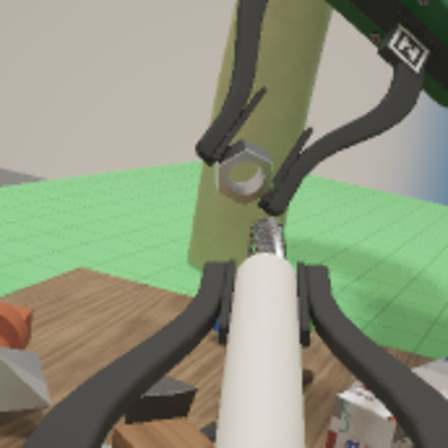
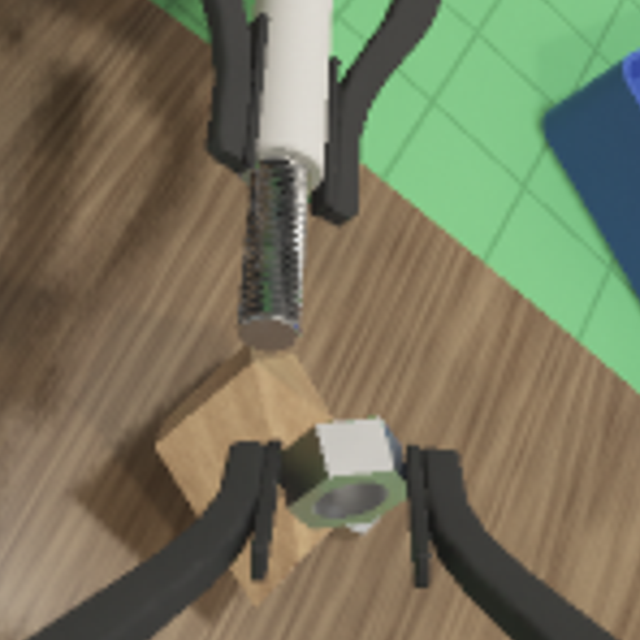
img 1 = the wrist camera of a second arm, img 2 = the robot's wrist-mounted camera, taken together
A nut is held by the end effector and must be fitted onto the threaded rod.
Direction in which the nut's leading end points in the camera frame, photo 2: [-0.20, -0.87, 0.45]
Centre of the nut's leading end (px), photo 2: (338, 448)
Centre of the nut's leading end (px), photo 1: (245, 178)
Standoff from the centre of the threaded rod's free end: 20.7 mm
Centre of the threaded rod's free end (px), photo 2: (268, 335)
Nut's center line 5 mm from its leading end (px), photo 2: (345, 478)
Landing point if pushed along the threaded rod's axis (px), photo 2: (342, 327)

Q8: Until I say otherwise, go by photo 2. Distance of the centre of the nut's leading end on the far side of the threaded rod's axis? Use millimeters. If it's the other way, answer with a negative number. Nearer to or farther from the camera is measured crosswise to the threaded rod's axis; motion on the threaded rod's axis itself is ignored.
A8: -3.4
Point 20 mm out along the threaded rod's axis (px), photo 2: (259, 450)
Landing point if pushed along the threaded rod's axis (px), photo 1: (243, 199)

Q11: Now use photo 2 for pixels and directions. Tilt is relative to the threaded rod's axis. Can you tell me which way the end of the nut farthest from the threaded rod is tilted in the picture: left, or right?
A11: Right

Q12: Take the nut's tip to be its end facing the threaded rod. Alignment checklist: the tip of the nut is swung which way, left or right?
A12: left
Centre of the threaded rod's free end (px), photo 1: (267, 233)
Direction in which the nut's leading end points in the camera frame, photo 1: [0.17, 0.51, -0.84]
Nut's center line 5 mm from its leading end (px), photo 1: (243, 171)
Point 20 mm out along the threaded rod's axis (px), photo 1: (268, 210)

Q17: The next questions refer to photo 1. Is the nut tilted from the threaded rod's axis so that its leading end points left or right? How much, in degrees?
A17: 12° right
